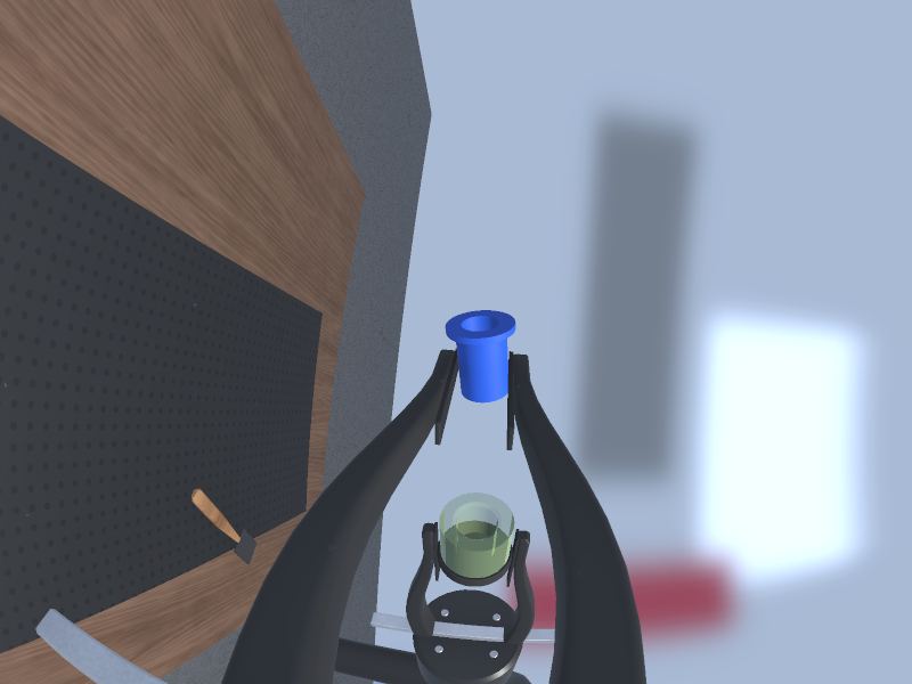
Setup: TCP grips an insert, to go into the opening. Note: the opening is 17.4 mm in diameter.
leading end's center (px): (485, 389)
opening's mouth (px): (477, 520)
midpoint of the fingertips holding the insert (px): (484, 358)
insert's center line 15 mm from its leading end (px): (482, 348)
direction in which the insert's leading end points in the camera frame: [0.09, 0.90, 0.43]
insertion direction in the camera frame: [0.00, 0.87, 0.49]
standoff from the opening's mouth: 62.7 mm
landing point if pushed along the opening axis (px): (477, 509)
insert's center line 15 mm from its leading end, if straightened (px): (487, 349)
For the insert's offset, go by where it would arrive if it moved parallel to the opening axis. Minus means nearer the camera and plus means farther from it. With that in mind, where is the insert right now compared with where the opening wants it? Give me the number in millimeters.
+5.7 mm
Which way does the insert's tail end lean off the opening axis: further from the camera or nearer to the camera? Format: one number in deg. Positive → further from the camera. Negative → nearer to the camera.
3
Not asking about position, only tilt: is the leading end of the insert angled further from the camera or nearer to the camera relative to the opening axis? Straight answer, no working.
nearer
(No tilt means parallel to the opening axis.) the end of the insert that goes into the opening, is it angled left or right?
right
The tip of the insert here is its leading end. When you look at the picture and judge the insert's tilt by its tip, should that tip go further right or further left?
The tip should go further left.
